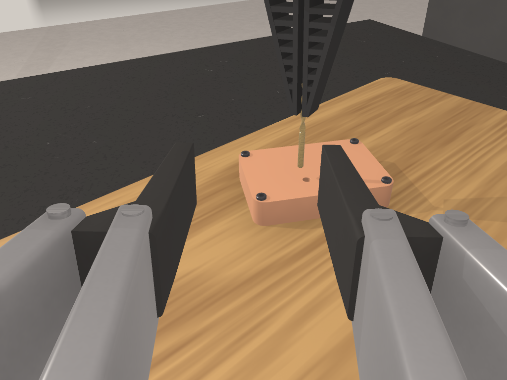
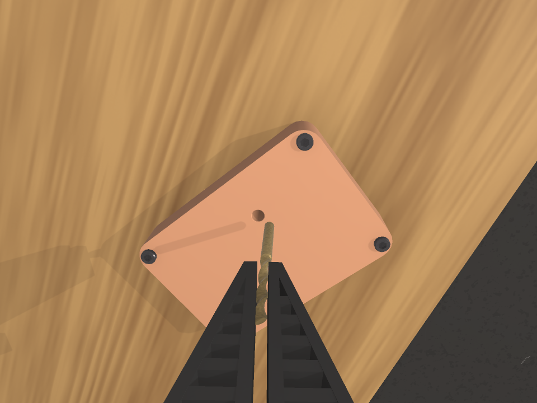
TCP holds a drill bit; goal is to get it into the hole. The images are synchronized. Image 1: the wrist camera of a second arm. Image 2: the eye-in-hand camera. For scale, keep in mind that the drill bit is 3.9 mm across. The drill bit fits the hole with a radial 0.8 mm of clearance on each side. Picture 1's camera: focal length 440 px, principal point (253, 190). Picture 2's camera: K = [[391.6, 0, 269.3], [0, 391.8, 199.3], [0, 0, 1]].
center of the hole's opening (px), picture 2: (257, 215)
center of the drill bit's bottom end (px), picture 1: (300, 166)

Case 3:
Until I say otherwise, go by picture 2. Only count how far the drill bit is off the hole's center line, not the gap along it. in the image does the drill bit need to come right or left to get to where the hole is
left

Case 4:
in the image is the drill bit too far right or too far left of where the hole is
too far right
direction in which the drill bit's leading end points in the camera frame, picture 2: [0.04, -0.37, 0.93]
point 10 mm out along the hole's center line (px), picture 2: (256, 226)
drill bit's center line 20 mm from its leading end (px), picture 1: (301, 139)
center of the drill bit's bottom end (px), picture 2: (269, 225)
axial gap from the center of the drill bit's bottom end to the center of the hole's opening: 8.5 mm
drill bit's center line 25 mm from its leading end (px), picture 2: (266, 257)

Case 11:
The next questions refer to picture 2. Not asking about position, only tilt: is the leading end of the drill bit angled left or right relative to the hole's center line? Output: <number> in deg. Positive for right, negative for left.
0.3
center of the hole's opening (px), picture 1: (306, 179)
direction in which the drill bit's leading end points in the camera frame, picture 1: [0.01, 0.82, 0.57]
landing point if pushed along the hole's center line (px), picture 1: (299, 177)
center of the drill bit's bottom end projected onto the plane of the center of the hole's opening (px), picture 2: (270, 216)
